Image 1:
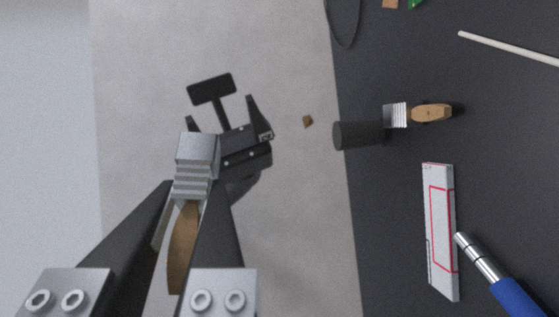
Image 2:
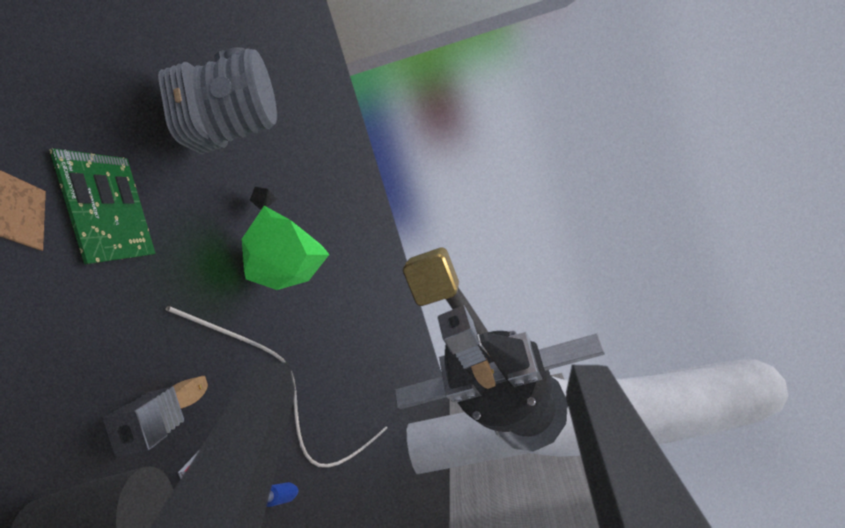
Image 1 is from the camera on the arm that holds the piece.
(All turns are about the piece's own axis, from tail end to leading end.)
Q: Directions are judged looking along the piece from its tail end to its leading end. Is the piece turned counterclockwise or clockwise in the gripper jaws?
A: clockwise

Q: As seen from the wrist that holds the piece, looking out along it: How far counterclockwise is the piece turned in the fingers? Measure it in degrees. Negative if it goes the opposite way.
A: -7

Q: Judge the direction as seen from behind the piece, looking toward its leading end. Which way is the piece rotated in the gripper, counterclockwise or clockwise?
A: clockwise

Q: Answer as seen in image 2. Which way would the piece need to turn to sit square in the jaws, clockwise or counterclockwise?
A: clockwise

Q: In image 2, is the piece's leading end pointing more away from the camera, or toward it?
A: toward
